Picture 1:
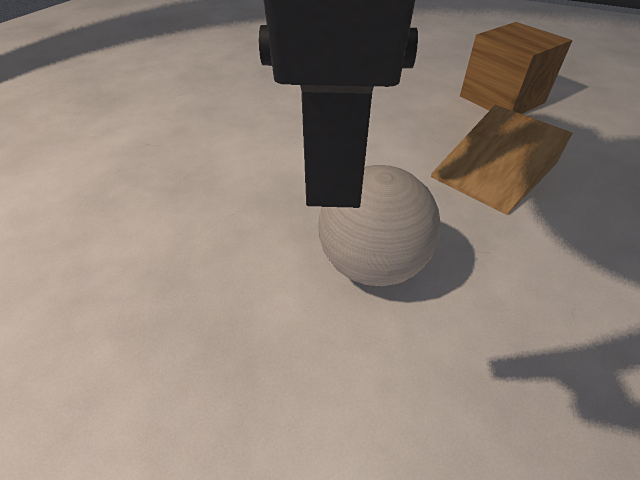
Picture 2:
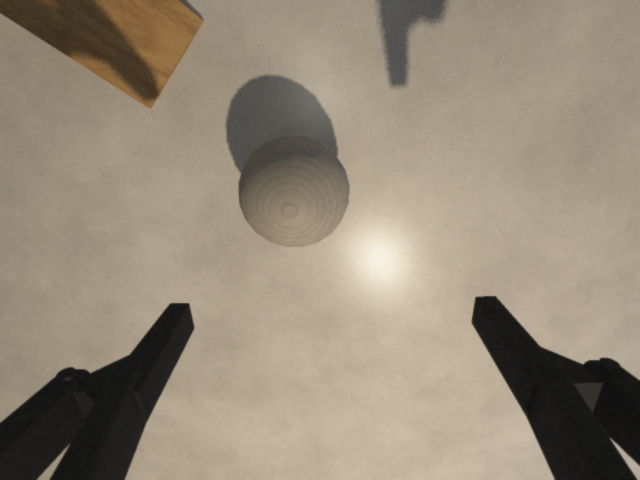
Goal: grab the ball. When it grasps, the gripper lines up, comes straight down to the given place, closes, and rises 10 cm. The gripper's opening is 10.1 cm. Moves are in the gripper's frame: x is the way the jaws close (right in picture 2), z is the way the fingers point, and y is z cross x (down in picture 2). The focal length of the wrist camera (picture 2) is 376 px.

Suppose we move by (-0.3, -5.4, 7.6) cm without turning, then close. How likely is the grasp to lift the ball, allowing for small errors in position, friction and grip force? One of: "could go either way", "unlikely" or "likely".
unlikely
